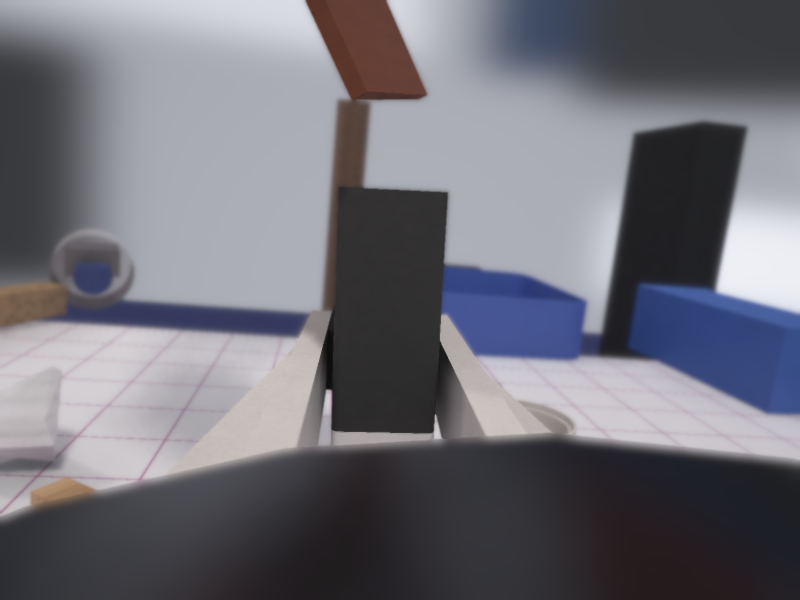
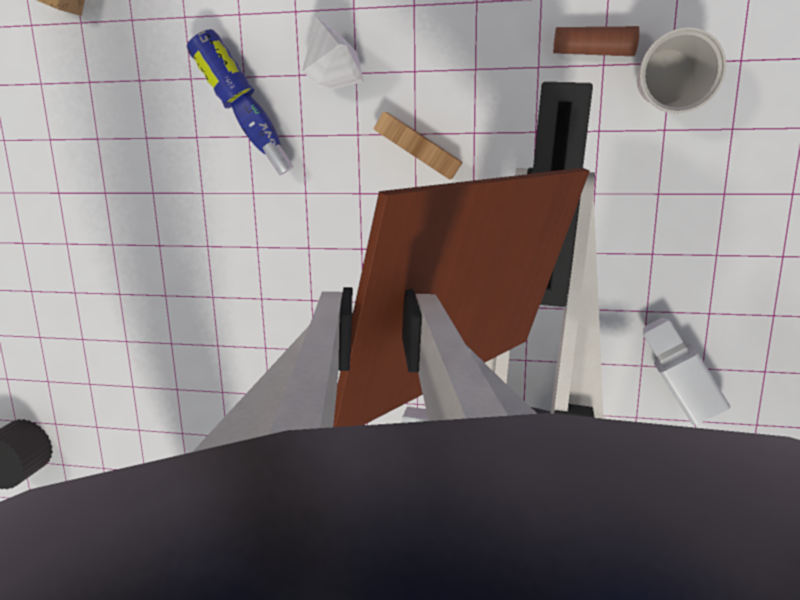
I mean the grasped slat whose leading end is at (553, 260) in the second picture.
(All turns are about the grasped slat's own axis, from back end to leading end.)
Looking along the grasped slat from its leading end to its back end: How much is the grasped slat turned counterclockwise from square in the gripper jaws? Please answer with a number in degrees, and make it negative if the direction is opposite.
13.3
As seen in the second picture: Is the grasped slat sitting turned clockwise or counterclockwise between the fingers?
Clockwise
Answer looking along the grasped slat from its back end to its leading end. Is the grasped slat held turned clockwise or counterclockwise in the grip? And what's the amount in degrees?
13.3 deg clockwise
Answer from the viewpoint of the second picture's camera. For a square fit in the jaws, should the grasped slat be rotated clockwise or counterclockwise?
Counterclockwise
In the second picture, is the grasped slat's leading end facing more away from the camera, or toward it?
Away
